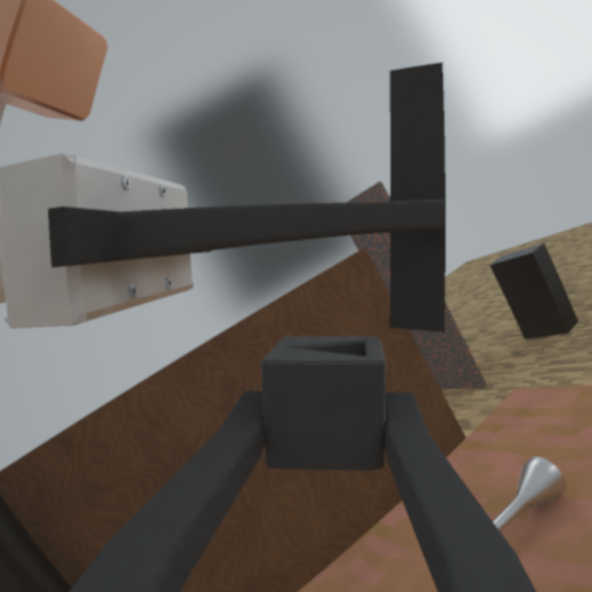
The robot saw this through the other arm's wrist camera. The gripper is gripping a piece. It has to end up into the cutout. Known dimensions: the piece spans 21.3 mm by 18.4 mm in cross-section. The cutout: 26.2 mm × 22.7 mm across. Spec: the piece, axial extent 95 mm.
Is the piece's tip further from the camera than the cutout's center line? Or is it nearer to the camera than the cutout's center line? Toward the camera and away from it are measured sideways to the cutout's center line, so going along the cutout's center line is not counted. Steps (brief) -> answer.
Tip at [423, 327], cutout at [341, 347]
Gap along the axis ≈ 1.8 mm
Pushed straight in, it lands at [423, 332]
Its miss has a component of 15.0 px further from the camera
Scale that way ≈ 0.5 px/mm
Offset = 15.0 / 0.5 = 30.0 mm
Answer: further

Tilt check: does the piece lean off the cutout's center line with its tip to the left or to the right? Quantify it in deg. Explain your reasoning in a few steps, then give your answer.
Tip at [423, 327]
50 mm back along its center line: [424, 189]
If it were straight, that would be at [424, 189]
The difference has a component of 0.2 px to the right
At about 2.77 px/mm, that's 0.2 / 2.77 = 0.1 mm
Its tail end leans asin(0.1 / 50) = 0° that way
Answer: 0°
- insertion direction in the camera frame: [0.00, 1.00, 0.08]
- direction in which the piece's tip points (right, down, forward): [0.00, 1.00, 0.09]
